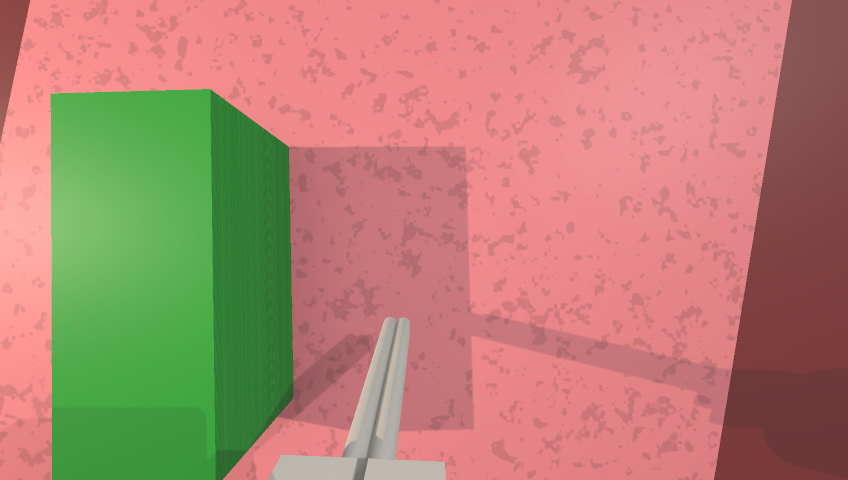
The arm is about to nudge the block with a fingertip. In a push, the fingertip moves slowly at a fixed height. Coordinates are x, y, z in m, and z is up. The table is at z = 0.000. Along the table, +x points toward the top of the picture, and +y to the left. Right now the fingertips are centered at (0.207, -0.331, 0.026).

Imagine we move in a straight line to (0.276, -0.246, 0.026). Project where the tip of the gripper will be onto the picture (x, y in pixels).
(210, 175)

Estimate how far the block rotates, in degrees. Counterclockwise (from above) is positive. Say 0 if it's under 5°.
23
